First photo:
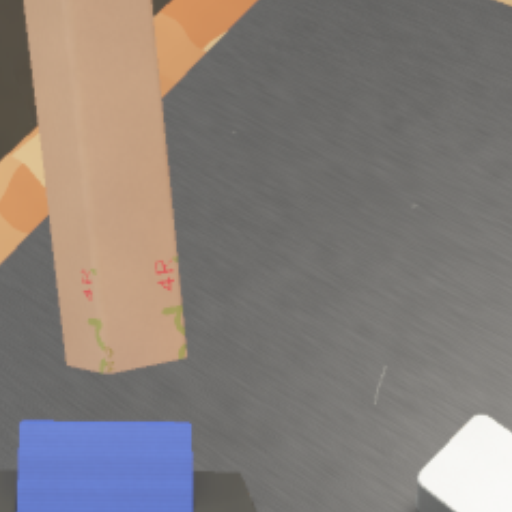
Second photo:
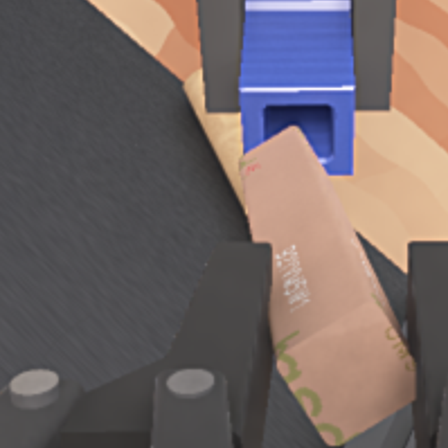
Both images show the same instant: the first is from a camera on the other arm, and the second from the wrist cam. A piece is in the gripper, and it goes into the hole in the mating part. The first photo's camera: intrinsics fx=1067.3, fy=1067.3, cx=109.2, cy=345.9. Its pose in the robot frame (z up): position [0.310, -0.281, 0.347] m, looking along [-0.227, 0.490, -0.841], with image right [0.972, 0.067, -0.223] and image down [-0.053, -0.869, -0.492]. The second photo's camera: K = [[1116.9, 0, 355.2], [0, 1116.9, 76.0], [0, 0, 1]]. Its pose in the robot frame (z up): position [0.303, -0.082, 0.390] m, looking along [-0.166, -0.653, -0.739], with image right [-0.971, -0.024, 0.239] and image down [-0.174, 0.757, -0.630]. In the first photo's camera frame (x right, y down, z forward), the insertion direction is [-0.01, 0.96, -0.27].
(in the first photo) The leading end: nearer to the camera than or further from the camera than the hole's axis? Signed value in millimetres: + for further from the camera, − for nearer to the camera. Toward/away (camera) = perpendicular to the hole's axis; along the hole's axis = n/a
0

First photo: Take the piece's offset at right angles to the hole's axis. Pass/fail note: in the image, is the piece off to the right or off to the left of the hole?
Off to the right

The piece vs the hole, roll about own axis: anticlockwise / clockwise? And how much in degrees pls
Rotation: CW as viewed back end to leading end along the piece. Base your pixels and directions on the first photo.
anticlockwise, 28°

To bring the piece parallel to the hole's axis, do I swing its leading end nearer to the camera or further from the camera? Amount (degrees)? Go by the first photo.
nearer, 25°

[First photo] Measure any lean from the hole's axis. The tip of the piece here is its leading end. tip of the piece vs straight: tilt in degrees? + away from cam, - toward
+25°

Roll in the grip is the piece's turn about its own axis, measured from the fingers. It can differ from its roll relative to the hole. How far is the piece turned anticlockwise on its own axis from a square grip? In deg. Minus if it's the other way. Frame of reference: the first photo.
30

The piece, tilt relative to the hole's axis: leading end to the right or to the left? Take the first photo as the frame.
right

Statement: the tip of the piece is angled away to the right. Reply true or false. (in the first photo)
true

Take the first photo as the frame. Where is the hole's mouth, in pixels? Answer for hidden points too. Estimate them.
[106, 436]

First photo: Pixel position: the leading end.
[126, 360]

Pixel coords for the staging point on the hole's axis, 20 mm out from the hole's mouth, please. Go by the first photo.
[107, 301]

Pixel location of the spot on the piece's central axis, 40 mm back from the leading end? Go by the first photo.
[95, 75]

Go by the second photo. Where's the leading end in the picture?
[283, 170]

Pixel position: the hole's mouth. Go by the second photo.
[298, 134]

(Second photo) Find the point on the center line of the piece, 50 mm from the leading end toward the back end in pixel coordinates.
[313, 260]

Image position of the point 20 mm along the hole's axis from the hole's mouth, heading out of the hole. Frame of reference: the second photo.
[297, 201]

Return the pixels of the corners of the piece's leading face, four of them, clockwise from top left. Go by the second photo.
[234, 160], [296, 123], [331, 181], [271, 217]

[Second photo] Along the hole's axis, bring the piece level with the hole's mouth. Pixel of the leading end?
[284, 134]

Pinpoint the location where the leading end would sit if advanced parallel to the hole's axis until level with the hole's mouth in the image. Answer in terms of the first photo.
[125, 437]
